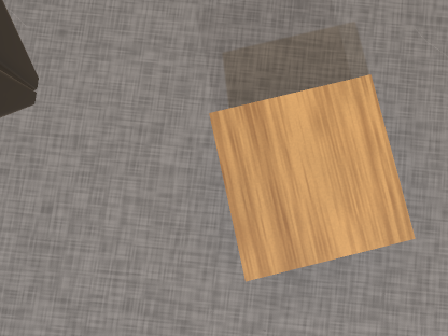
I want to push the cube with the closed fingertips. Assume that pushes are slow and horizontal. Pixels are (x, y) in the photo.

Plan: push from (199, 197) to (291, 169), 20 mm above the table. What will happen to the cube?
It slides, and turns clockwise by about 15° (seen from above).
